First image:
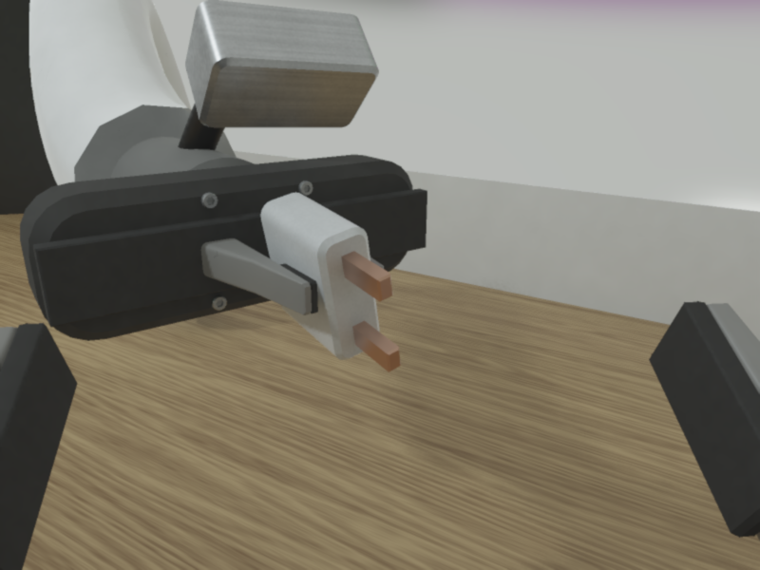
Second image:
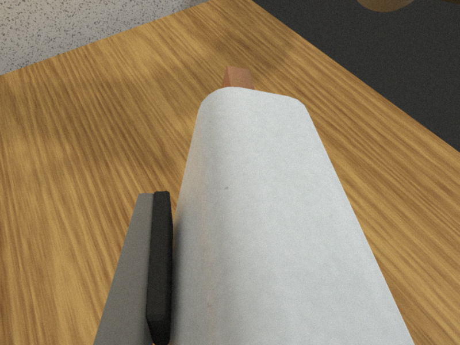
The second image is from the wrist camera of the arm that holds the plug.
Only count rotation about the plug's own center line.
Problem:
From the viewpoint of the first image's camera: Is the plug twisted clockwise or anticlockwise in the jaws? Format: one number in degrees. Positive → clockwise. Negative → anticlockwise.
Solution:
-12
